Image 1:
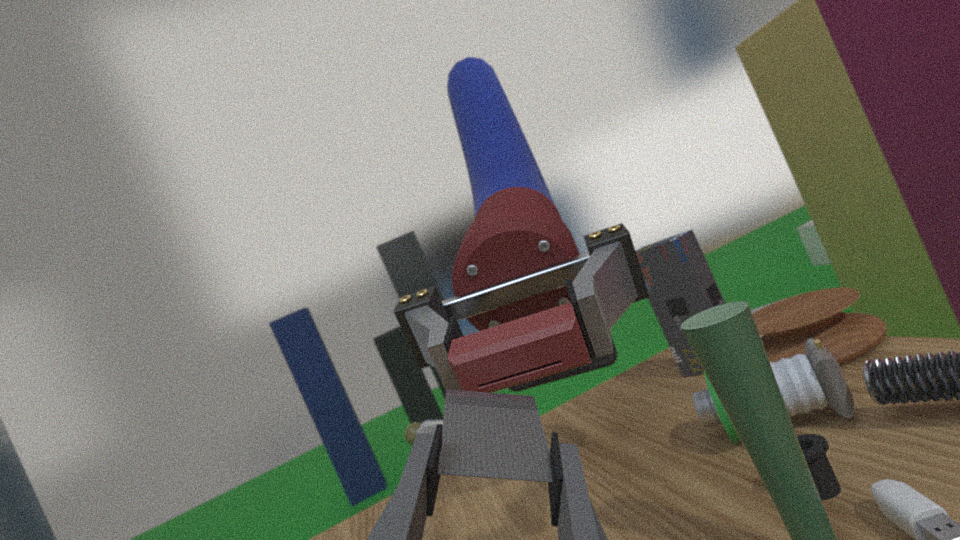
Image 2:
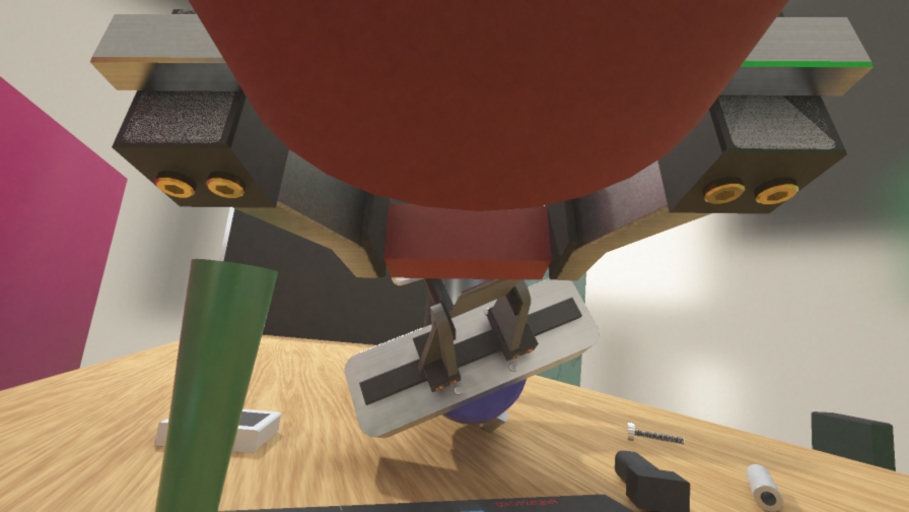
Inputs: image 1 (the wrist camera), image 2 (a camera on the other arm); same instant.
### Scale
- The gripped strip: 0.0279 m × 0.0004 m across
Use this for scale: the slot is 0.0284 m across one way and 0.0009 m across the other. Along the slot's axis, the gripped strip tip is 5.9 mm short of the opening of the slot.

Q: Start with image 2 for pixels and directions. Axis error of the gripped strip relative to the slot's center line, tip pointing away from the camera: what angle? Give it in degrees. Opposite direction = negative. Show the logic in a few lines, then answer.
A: Tip at [501, 275]
30 mm back along its center line: [483, 298]
If it were straight, that would be at [493, 305]
The difference has a component of 5.4 px away from the camera
At about 2.52 px/mm, that's 5.4 / 2.52 = 2.1 mm
Its back end leans asin(2.1 / 30) = 4° that way, so its tip points toward the camera
Answer: -4
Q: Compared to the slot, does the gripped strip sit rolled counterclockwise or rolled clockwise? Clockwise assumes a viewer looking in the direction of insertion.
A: clockwise
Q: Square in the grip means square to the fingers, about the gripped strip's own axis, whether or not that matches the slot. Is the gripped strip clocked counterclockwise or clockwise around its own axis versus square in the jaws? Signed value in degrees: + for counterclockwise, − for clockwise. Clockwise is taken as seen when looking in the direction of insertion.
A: -3
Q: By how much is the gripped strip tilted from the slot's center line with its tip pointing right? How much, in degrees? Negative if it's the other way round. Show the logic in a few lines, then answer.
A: Tip at [501, 275]
30 mm back along its center line: [483, 298]
If it were straight, that would be at [493, 305]
The difference has a component of 11.1 px left
At about 2.66 px/mm, that's 11.1 / 2.66 = 4.2 mm
Its back end leans asin(4.2 / 30) = 8° that way, so its tip points right
Answer: 8
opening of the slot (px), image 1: [519, 374]
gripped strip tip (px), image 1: [490, 393]
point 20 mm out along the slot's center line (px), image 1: [519, 409]
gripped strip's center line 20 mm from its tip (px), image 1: [493, 422]
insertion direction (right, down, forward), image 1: [0.06, -0.31, 0.95]
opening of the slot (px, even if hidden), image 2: [470, 267]
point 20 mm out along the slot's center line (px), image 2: [468, 290]
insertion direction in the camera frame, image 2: [-0.01, -0.42, -0.91]
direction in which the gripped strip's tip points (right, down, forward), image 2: [0.12, -0.33, -0.94]
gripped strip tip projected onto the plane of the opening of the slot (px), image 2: [503, 268]
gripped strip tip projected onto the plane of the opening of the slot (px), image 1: [490, 383]
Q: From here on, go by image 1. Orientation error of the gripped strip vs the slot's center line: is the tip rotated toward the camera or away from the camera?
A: away
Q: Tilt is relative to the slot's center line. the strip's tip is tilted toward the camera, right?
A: no
